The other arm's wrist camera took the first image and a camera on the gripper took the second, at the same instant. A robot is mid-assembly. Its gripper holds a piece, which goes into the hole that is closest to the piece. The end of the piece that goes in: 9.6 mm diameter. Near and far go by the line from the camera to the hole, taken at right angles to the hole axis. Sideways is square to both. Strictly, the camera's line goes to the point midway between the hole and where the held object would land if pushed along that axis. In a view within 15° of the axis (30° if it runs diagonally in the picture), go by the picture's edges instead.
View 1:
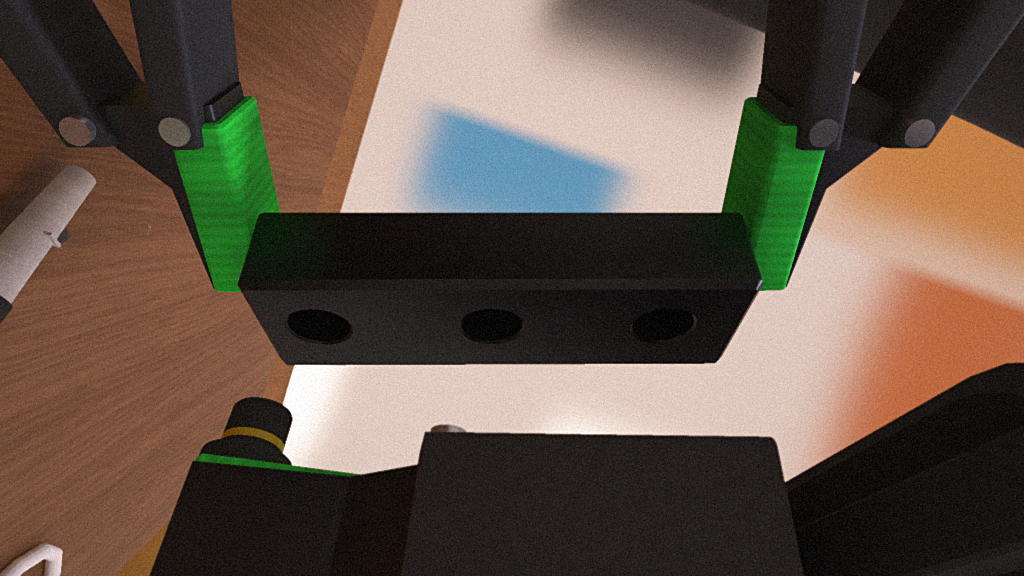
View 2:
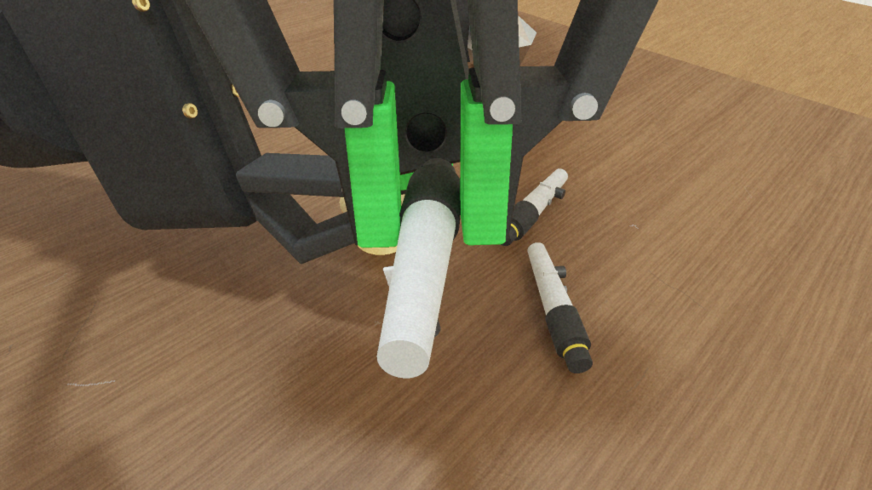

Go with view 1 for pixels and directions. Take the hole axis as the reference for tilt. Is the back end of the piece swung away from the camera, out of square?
No

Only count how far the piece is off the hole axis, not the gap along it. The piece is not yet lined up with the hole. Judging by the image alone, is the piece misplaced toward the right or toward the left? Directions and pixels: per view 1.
Toward the left

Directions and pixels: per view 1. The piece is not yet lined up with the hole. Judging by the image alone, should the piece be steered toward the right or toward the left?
Toward the right

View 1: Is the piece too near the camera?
No

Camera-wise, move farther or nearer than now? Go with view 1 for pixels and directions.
Nearer

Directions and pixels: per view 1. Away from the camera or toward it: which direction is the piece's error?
Away from the camera.

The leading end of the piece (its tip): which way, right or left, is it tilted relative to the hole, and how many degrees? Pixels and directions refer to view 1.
Right, 5°
